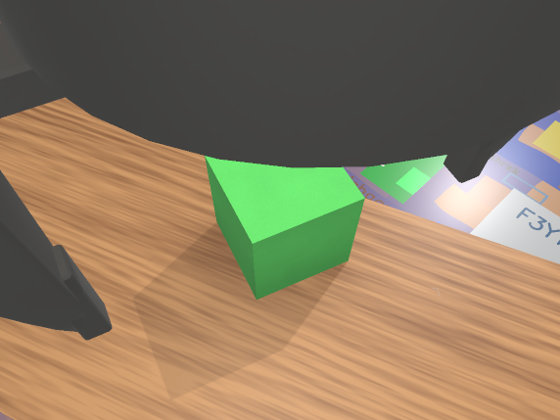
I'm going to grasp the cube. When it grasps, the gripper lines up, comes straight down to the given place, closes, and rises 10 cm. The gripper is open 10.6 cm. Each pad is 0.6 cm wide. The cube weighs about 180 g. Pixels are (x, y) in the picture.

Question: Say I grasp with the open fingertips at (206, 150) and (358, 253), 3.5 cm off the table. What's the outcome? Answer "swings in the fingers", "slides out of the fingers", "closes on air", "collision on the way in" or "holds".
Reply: holds
